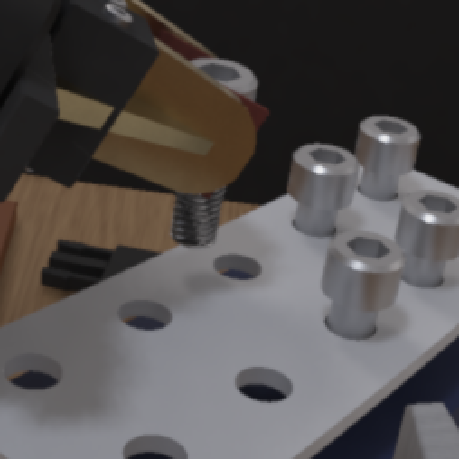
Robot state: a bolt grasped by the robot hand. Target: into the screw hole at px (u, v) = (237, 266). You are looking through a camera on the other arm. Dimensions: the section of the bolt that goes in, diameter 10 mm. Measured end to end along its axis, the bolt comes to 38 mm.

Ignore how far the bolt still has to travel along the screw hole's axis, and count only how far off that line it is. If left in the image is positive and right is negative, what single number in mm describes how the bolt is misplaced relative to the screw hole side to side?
+10 mm
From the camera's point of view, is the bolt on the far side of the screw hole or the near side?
The near side
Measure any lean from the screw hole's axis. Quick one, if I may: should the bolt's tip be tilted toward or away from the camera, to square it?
Toward
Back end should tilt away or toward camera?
away
